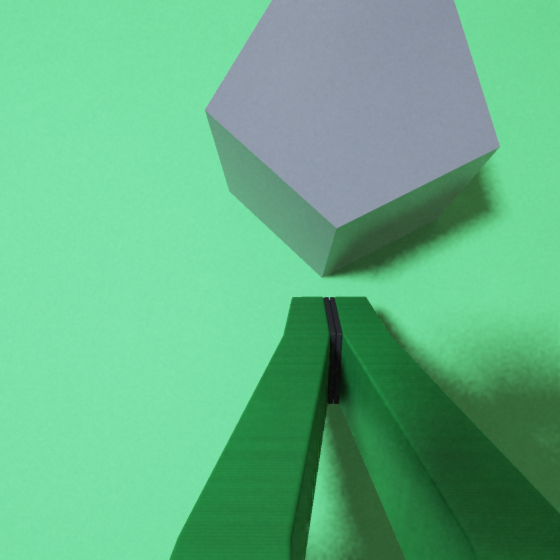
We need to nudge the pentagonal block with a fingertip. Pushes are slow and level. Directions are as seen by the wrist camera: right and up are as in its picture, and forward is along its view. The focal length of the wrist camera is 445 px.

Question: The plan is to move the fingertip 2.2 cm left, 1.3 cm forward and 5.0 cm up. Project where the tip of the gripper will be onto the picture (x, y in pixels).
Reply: (245, 147)

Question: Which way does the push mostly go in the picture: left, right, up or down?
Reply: up

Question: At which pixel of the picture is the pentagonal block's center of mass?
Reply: (343, 138)

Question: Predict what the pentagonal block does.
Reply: It slides, and turns clockwise by about 50° (seen from above).

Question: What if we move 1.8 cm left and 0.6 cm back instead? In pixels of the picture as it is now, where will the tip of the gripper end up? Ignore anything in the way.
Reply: (254, 332)
